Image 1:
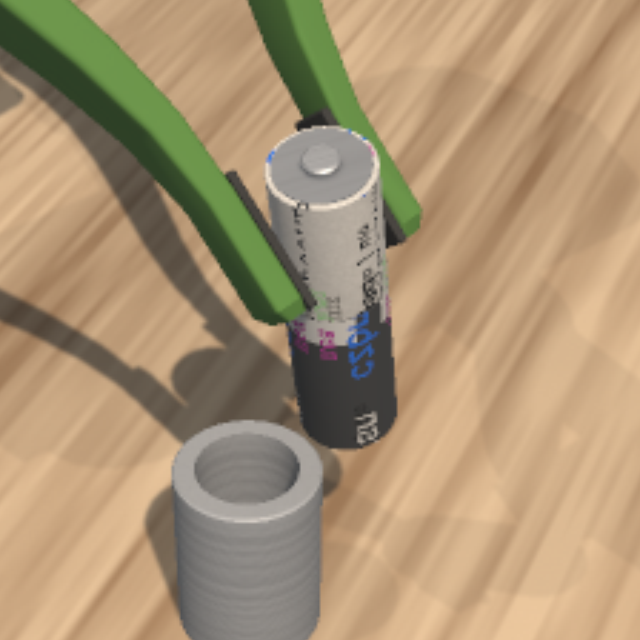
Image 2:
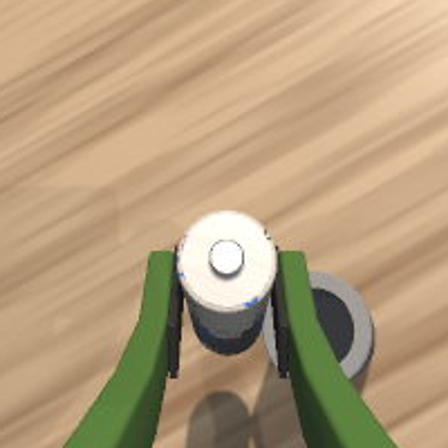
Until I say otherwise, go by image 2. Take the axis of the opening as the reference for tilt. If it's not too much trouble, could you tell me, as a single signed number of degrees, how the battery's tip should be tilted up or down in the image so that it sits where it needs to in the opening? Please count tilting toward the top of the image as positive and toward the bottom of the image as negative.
+6°
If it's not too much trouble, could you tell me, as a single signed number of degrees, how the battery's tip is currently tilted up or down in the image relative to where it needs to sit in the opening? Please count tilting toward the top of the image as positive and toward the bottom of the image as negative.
-6°
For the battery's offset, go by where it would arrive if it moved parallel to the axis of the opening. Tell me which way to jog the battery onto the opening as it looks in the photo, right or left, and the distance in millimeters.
Right, 17.1 millimeters
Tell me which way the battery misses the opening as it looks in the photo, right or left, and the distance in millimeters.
Left, 17.1 millimeters
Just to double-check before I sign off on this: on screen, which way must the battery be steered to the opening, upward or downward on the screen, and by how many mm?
Downward, 2.1 mm
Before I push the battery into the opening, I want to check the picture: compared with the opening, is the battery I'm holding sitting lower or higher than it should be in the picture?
higher
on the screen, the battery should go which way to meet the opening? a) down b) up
a
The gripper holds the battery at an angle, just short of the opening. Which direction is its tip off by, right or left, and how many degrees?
Left, 12 degrees
